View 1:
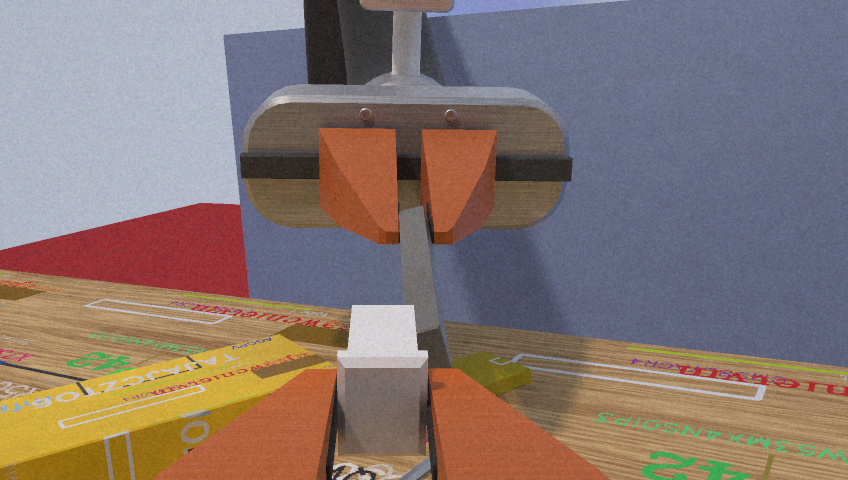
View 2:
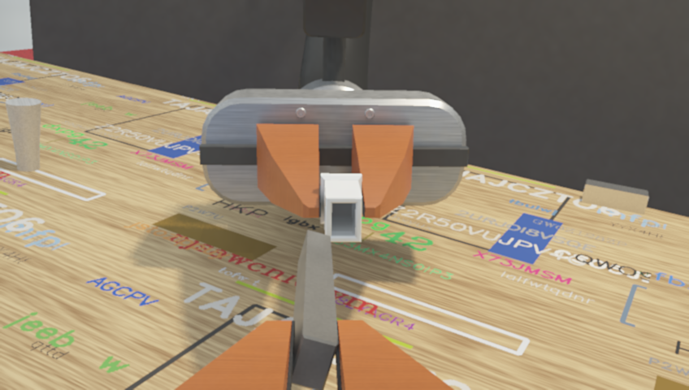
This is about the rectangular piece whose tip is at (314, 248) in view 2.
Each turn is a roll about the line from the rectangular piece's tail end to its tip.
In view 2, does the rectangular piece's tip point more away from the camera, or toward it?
Away

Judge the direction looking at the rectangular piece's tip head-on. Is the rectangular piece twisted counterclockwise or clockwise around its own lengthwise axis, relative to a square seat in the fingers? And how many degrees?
Counterclockwise, 16 degrees
